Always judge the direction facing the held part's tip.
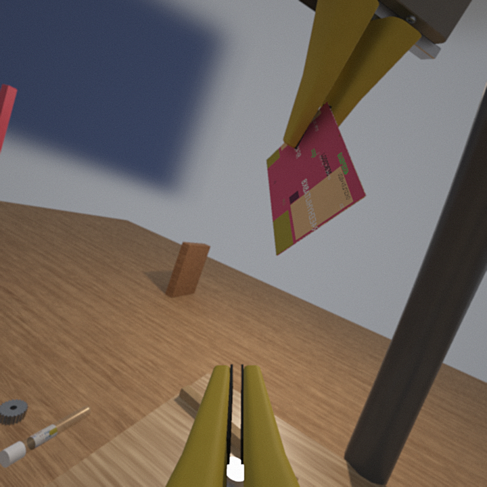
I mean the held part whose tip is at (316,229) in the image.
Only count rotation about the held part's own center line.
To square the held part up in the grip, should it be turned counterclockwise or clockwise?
counterclockwise
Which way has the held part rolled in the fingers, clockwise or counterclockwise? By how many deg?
clockwise, 13°
